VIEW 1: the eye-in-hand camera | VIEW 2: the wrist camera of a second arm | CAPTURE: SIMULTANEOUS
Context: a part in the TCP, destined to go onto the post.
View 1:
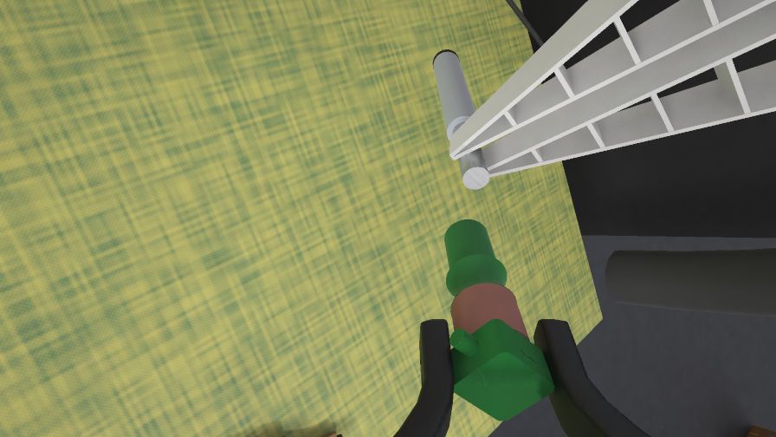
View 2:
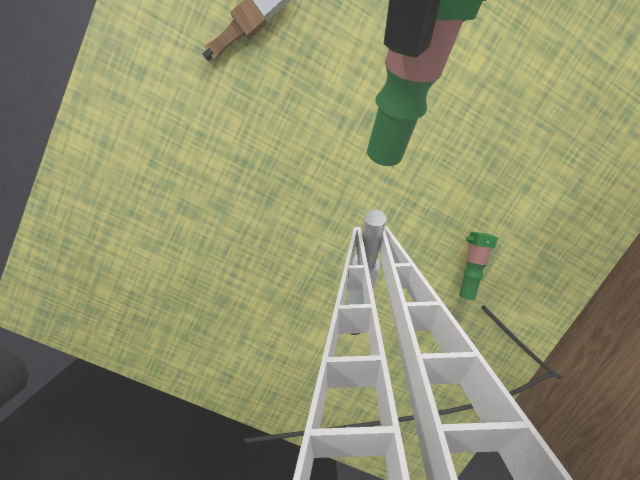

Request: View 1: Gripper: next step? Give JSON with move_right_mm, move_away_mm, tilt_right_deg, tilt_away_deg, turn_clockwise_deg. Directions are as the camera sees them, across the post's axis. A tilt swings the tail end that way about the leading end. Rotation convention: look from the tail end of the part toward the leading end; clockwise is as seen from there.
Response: {"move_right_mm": 8.5, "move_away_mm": -2.5, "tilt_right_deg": -2, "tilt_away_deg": 7, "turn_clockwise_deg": 0}
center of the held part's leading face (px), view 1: (465, 237)
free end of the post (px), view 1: (476, 178)
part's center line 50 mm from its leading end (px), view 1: (492, 342)
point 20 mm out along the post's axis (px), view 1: (483, 208)
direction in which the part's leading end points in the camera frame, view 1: [0.00, -0.52, 0.86]
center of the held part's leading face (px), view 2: (384, 154)
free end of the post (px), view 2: (375, 217)
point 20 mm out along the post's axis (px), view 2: (381, 186)
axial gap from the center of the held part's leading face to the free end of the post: 30.6 mm
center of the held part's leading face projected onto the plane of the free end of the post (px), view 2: (374, 204)
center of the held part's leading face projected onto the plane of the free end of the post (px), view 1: (456, 188)
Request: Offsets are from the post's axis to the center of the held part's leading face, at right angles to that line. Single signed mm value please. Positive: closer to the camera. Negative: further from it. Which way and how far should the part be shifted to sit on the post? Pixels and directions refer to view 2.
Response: 8.7
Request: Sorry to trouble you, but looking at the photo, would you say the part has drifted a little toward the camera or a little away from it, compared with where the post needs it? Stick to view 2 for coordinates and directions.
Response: away
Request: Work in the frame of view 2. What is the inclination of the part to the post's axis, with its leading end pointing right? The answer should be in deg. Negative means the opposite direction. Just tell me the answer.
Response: -6
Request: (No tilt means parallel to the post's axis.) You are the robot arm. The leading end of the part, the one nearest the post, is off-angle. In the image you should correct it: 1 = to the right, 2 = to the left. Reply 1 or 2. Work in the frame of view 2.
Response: 1
